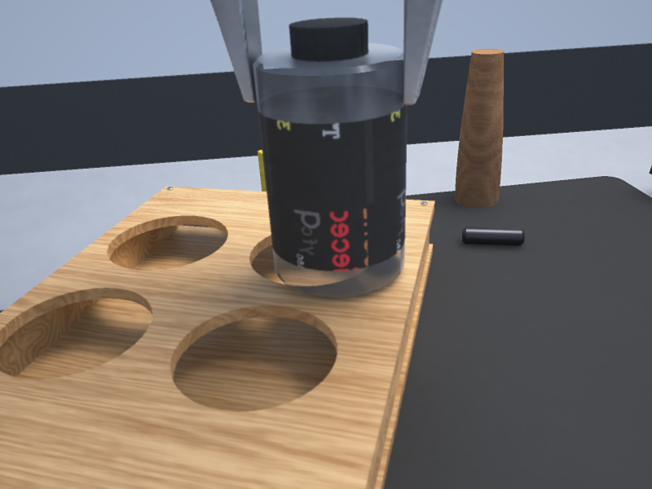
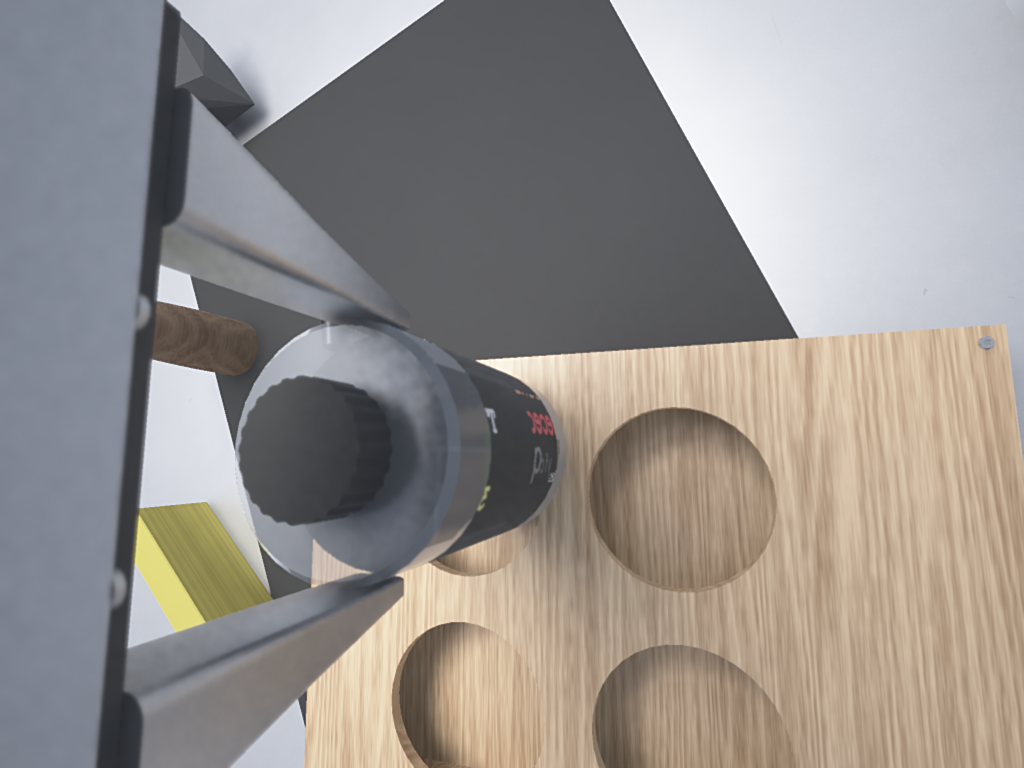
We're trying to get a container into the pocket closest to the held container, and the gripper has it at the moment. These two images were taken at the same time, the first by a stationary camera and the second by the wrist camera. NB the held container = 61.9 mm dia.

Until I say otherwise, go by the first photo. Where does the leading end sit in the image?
(339, 264)
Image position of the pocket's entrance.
(312, 252)
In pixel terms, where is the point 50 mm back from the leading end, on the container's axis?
(334, 165)
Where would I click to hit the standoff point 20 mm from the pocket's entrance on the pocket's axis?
(310, 216)
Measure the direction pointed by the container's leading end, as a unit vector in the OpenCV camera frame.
[0.05, 0.88, 0.46]
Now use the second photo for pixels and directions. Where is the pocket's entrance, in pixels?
(465, 493)
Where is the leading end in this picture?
(490, 451)
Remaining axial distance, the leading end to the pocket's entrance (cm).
0.11 cm
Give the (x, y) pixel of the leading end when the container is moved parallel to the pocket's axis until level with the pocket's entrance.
(491, 451)
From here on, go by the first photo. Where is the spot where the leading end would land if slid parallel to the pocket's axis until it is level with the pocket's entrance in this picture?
(339, 266)
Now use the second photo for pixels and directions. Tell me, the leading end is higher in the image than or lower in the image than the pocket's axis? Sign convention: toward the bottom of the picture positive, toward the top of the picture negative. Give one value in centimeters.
-1.57
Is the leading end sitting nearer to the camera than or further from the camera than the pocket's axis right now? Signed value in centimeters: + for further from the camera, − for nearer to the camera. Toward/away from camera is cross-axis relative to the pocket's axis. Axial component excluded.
-1.28
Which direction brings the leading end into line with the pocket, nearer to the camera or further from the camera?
further
